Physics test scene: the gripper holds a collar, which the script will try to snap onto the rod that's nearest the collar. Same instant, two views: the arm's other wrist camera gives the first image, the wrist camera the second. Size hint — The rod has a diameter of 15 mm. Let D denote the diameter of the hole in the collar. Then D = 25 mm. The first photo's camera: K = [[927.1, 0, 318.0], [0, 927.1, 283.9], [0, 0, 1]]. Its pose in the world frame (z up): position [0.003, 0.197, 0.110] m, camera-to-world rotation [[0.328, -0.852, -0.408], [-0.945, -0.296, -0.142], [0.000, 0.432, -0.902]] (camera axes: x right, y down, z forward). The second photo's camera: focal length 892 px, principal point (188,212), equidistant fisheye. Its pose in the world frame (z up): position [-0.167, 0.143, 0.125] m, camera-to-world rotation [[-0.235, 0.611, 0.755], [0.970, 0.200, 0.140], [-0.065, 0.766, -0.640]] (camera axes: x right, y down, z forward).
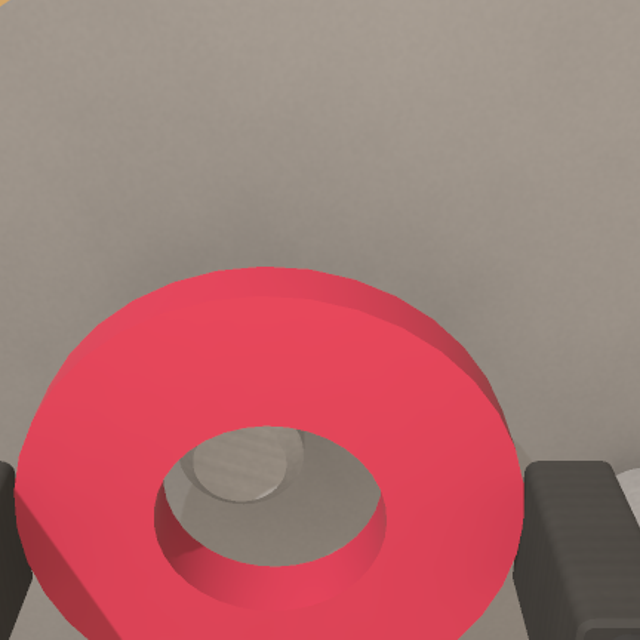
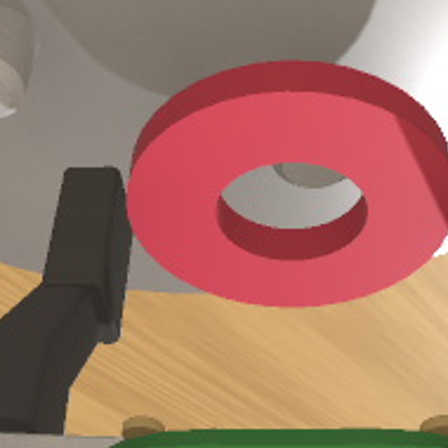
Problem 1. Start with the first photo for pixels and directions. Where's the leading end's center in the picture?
(272,482)

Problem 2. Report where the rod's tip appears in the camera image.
(239,464)

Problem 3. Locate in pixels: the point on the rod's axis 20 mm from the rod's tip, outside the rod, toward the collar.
(224,587)

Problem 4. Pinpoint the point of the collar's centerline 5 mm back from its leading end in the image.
(271,510)

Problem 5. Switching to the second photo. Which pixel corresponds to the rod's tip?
(314,167)

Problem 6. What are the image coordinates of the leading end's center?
(291,182)

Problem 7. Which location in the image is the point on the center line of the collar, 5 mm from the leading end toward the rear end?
(291,204)

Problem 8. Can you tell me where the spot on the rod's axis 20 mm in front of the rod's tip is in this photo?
(318,261)

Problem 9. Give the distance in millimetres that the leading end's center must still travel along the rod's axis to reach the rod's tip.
3.4 mm

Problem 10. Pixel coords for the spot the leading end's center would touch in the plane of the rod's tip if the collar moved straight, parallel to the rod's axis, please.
(291,167)

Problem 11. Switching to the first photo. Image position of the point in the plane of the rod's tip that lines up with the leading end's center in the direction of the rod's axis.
(274,464)
